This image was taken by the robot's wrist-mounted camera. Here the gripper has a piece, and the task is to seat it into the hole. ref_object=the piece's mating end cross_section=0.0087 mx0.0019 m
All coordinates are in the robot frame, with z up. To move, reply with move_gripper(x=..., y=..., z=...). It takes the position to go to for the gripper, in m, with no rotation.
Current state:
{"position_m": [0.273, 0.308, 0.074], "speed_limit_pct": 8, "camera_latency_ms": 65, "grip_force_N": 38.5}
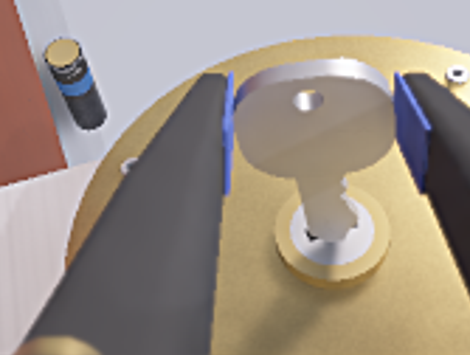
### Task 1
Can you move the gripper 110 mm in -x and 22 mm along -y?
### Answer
move_gripper(x=0.163, y=0.286, z=0.074)
